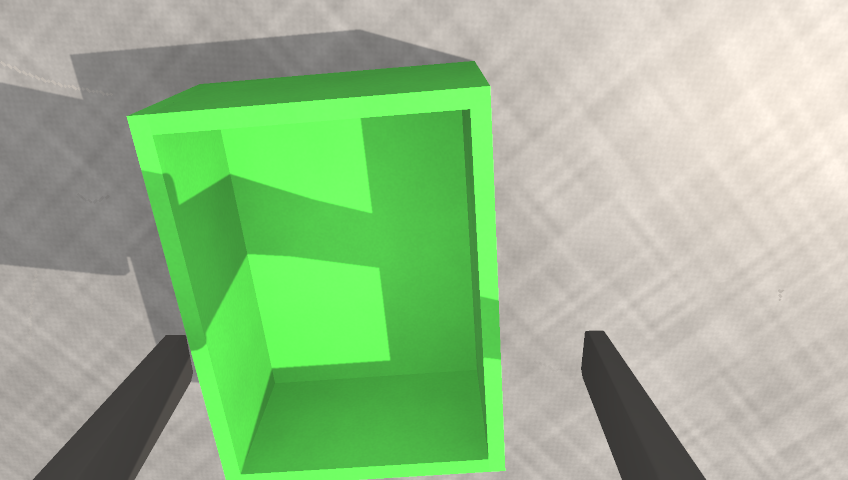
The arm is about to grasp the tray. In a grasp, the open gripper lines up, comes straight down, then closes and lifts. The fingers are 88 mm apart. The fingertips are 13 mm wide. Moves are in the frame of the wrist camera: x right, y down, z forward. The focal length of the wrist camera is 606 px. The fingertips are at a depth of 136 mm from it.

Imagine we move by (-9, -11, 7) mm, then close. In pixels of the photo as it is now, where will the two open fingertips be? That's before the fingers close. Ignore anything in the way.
(164, 302) and (538, 298)

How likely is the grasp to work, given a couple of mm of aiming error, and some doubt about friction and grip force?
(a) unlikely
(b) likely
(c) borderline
b

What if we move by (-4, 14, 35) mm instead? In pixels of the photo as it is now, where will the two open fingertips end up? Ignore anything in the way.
(223, 380) and (537, 377)

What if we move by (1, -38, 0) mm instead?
(192, 184) and (585, 179)
